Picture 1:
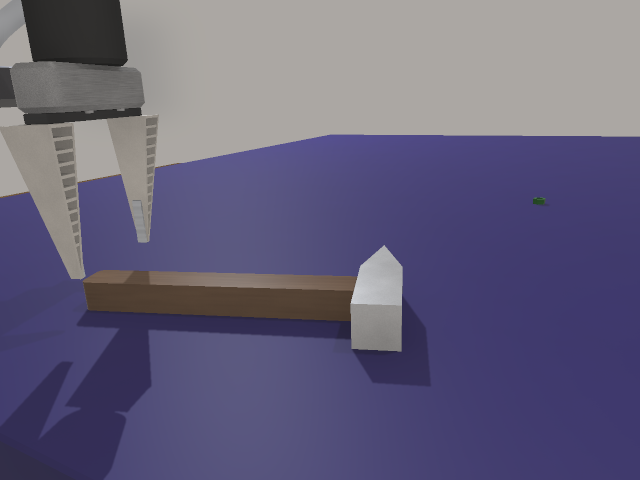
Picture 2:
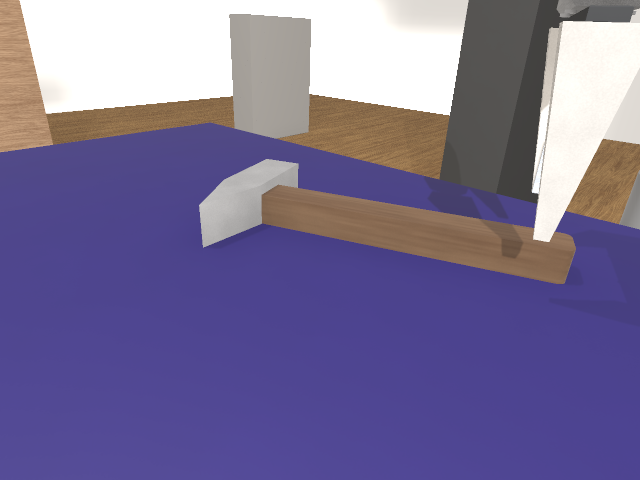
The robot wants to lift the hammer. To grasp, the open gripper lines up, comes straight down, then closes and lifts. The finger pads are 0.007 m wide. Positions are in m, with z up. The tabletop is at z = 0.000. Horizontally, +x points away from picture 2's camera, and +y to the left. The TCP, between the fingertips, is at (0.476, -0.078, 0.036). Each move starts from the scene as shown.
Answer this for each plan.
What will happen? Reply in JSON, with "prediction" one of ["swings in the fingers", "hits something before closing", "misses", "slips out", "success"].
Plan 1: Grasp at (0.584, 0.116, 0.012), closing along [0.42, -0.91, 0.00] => {"prediction": "slips out"}
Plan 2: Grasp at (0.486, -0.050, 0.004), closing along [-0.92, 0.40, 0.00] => {"prediction": "swings in the fingers"}
